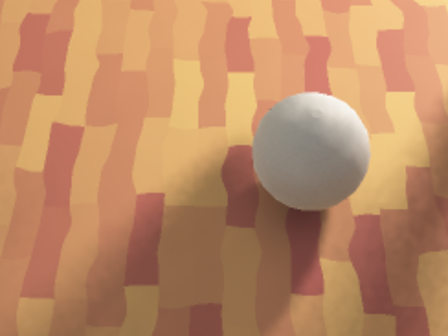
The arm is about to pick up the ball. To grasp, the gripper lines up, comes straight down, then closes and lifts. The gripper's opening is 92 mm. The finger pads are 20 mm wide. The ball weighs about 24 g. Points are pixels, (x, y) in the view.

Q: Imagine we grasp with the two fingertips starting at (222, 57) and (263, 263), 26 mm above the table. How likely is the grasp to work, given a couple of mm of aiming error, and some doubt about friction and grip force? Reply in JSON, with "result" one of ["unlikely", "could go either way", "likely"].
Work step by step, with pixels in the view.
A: Way in: clear.
The fingers overlap it by 10 mm from their tips.
They only catch its edge, so the first finger pushes it aside.
Answer: {"result": "unlikely"}
